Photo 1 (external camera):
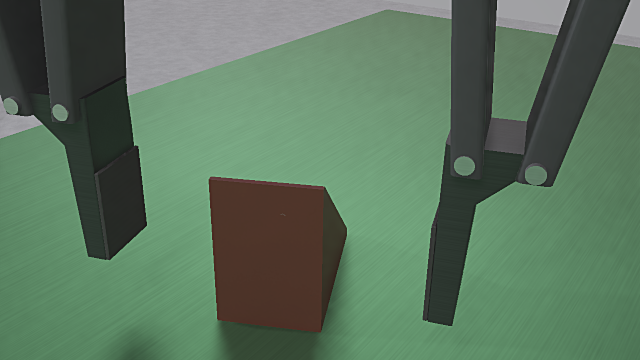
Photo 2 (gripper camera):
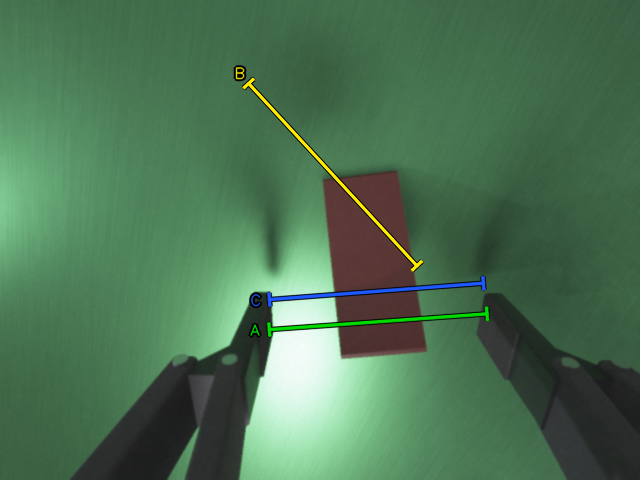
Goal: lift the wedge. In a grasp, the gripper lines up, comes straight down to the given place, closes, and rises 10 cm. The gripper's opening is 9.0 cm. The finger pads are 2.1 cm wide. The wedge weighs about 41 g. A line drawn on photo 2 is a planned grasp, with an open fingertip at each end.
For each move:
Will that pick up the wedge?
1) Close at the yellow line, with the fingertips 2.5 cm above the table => No.
